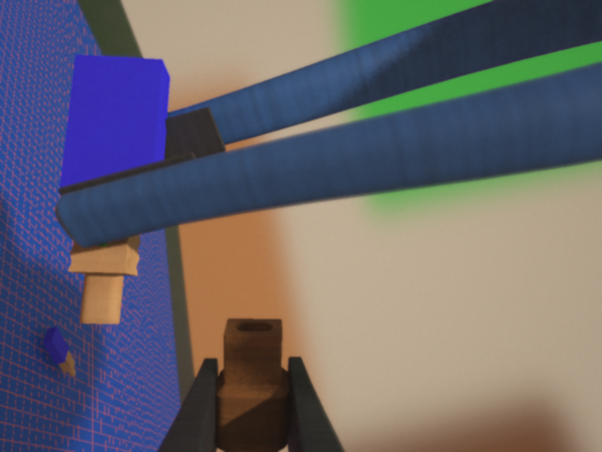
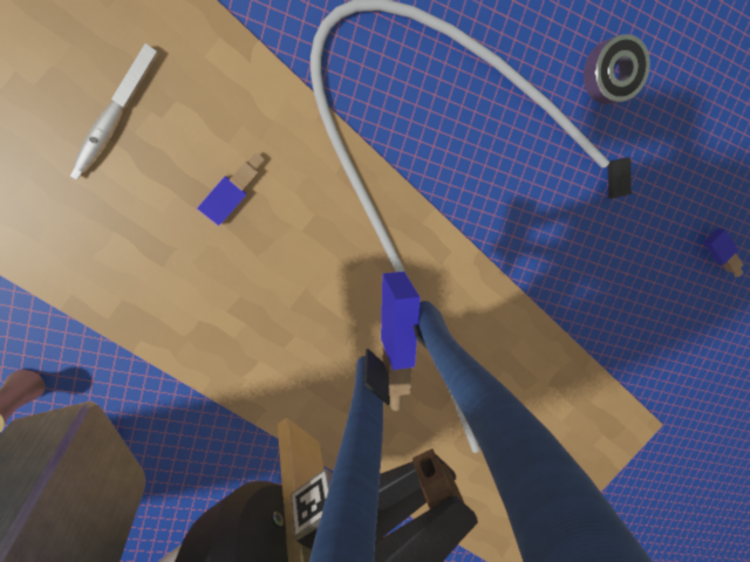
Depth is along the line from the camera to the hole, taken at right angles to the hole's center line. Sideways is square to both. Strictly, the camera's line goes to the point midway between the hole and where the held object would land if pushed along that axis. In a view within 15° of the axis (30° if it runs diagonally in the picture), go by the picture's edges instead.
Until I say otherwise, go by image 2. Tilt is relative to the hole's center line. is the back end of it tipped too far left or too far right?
right
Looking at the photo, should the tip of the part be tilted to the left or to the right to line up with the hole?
To the right.
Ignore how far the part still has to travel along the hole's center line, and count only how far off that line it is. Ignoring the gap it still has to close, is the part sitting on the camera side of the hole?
No
